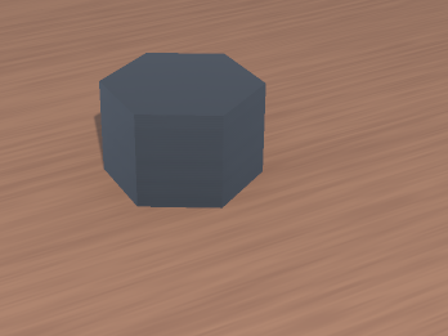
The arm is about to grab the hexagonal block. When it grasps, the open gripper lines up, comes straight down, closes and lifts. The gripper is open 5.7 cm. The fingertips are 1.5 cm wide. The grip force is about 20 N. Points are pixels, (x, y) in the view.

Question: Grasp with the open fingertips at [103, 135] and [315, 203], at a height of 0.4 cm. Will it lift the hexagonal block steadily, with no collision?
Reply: Yes
